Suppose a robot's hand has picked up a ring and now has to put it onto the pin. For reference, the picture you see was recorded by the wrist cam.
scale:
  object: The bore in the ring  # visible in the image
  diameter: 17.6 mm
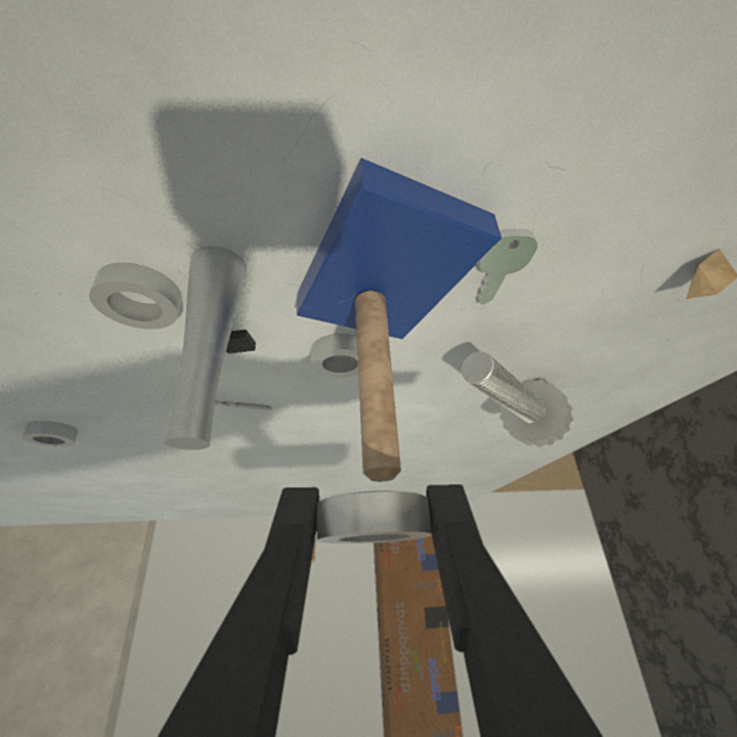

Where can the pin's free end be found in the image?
(382, 479)

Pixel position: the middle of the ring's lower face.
(372, 501)

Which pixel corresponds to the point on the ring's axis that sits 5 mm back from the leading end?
(373, 522)

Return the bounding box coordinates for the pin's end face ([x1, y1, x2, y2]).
[370, 476, 394, 481]

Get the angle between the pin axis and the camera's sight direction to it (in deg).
78

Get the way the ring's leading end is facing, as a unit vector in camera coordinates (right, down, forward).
[-0.05, -0.88, 0.48]

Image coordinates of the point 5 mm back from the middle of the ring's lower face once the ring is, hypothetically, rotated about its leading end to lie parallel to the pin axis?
(373, 522)

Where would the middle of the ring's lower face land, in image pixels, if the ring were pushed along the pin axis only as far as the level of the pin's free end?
(371, 476)

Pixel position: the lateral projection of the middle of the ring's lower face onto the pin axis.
(384, 503)

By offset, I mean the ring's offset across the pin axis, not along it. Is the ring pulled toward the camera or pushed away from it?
pulled

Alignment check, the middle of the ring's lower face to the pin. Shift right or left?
Right

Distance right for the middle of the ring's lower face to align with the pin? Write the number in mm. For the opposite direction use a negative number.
3.0
